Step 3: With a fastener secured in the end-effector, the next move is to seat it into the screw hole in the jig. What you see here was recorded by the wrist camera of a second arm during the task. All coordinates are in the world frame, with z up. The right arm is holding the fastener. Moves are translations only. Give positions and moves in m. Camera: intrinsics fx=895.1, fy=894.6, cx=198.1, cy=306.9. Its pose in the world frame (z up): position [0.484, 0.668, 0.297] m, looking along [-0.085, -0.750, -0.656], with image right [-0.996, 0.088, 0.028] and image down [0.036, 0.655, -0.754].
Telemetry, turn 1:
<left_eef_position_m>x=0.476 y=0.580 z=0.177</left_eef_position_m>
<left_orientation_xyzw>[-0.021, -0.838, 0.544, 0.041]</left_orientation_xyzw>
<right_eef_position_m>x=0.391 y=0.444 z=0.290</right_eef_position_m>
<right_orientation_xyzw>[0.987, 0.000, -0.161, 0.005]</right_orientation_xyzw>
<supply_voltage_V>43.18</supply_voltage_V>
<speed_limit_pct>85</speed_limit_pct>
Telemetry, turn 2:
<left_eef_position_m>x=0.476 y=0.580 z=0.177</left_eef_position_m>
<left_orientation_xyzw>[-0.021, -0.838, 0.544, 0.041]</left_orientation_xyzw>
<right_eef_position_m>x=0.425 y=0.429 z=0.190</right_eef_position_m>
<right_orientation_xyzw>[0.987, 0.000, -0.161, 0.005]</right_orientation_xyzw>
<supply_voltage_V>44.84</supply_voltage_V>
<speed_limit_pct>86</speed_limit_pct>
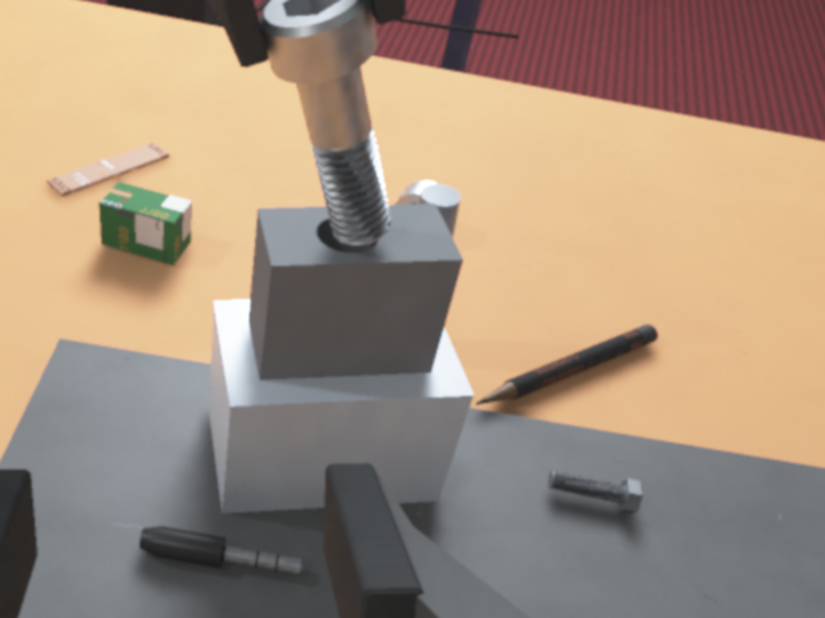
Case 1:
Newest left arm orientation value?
[-0.021, -0.838, 0.544, 0.041]

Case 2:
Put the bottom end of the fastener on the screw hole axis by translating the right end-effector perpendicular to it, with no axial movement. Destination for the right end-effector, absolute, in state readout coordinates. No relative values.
x=0.429 y=0.426 z=0.190
